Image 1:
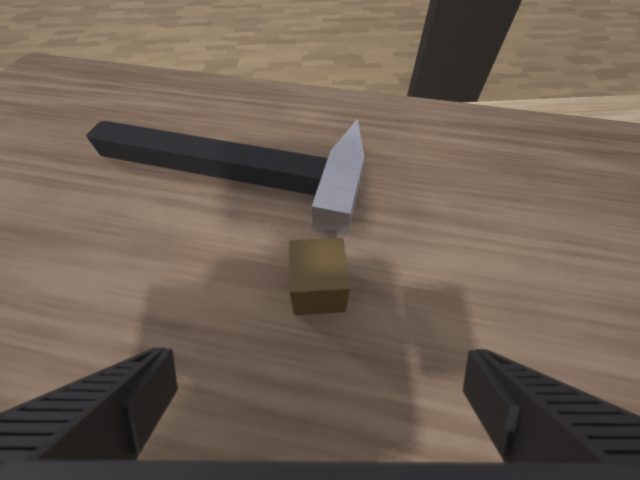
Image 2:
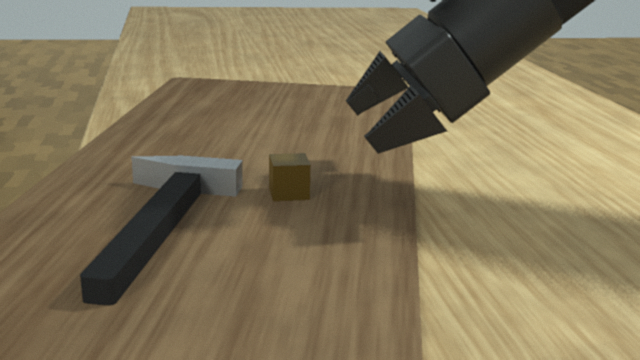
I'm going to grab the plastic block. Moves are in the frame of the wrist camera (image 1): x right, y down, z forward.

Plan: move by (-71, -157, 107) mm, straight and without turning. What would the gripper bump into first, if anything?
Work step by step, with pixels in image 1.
Path of the gripper's tip: (320, 369) to (208, 56)
Height above the table: 54 mm to 54 mm
Nothing is in the way.
Answer: Nothing

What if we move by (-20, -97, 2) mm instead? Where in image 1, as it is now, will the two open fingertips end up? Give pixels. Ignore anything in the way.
(116, 56) and (397, 56)

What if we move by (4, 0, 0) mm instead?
(190, 368) and (479, 370)

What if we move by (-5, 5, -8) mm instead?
(144, 398) and (460, 399)

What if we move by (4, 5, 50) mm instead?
(233, 335) and (424, 336)

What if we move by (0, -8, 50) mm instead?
(224, 307) and (415, 308)

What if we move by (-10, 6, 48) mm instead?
(201, 339) and (394, 340)

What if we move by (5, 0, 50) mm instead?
(234, 324) and (425, 325)
